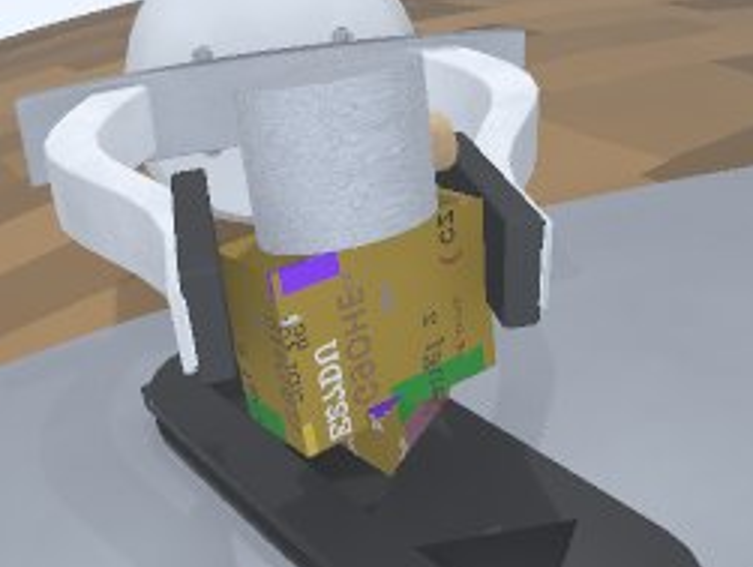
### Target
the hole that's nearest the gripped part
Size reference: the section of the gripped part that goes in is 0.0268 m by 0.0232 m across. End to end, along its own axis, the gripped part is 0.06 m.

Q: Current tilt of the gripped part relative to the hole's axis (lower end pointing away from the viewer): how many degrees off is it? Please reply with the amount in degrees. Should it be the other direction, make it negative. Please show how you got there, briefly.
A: If it were straight, the gripped part would be seen about 54° from end-on
It's seen about 59° from end-on
Its upper end leans 59 - 54 = 5° away from the viewer, so its lower end points toward the viewer
Answer: -5
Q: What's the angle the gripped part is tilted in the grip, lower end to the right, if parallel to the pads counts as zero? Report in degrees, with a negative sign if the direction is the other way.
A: 3
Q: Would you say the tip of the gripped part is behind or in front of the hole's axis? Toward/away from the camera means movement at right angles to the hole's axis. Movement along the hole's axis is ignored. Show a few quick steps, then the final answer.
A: Lower end at (381, 429), hole at (360, 458)
Gap along the axis ≈ 8.7 mm
Pushed straight in, it lands at (385, 469)
Its miss has a component of 14.2 px toward the viewer
Scale that way ≈ 3.47 px/mm
Offset = 14.2 / 3.47 = 4.1 mm
Answer: in front
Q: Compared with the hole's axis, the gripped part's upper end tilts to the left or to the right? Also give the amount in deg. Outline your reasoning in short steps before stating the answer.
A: Lower end at (381, 429)
50 mm back along its center line: (337, 138)
If it were straight, that would be at (355, 143)
The difference has a component of 18.0 px to the left
At about 7.02 px/mm, that's 18.0 / 7.02 = 2.6 mm
Its upper end leans asin(2.6 / 50) = 3° that way, so its lower end points to the right
Answer: 3 degrees left
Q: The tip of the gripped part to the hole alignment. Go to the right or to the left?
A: left
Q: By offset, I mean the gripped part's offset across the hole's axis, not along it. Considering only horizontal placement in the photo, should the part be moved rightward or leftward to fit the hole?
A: It should be moved leftward.
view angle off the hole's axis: 53 degrees
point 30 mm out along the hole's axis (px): (342, 309)
